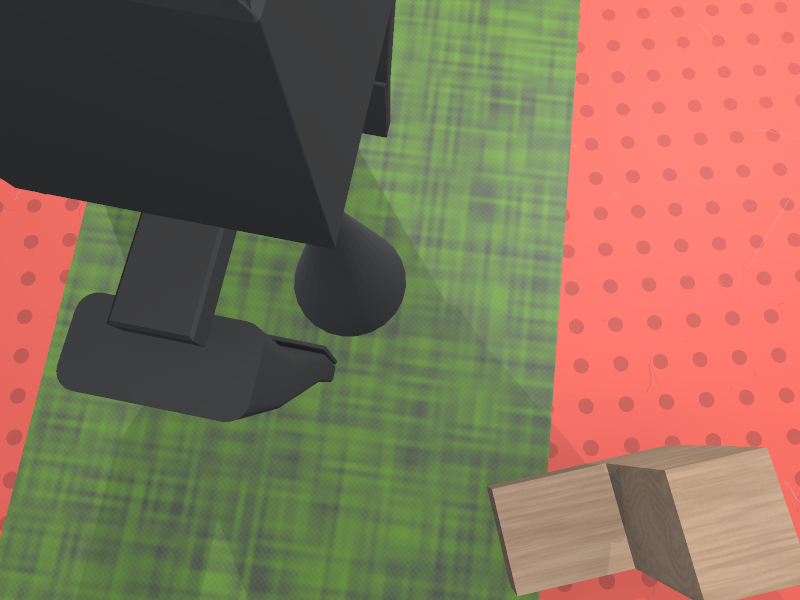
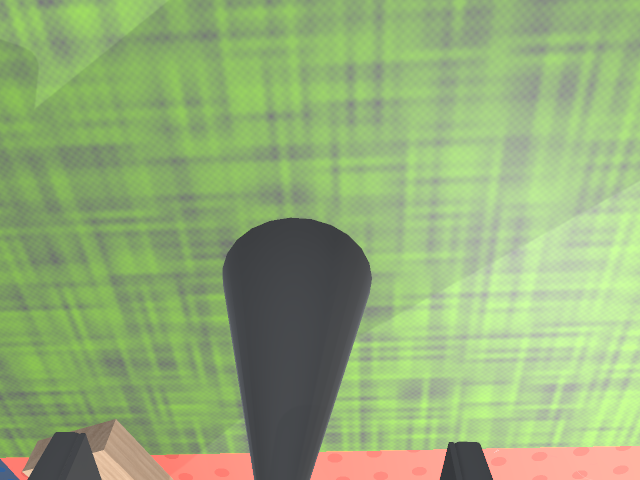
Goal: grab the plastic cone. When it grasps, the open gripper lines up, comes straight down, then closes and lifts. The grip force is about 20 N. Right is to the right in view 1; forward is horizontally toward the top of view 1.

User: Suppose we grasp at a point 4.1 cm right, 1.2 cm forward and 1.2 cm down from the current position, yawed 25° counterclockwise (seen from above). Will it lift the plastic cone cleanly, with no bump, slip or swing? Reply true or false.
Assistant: false
